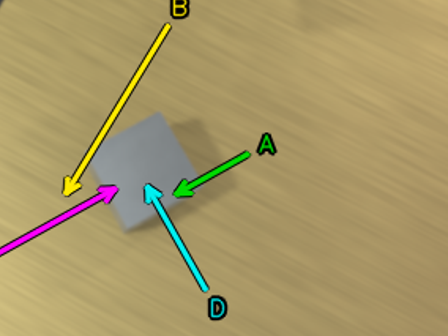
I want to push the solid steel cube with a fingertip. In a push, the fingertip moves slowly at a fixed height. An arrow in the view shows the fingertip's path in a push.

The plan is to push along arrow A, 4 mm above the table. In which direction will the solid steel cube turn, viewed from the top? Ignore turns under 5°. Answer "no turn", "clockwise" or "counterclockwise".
clockwise
